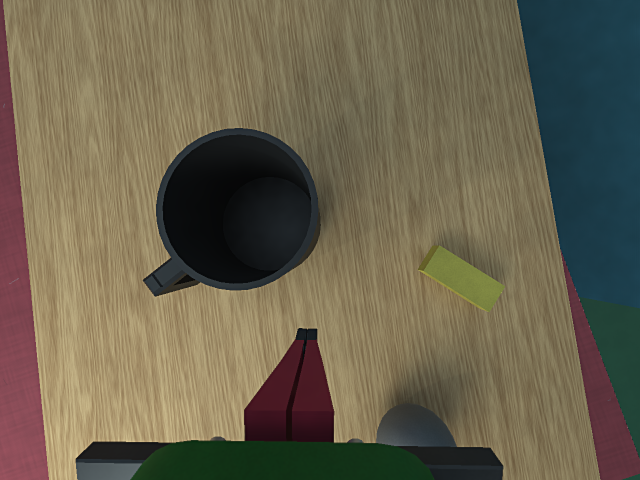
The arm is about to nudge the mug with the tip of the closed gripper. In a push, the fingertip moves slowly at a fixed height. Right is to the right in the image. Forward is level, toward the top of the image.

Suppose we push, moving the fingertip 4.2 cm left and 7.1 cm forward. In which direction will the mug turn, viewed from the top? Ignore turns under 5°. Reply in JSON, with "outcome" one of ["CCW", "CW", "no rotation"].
{"outcome": "no rotation"}

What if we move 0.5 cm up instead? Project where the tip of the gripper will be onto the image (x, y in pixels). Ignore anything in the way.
[307, 348]

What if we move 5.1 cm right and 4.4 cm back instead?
[401, 427]

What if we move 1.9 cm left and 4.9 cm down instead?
[286, 320]

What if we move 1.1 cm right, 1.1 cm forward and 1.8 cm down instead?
[327, 316]

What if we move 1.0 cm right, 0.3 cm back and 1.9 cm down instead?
[325, 338]

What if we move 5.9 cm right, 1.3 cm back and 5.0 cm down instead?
[390, 338]

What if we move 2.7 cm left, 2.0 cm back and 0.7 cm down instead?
[261, 374]

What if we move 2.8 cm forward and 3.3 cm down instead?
[310, 285]
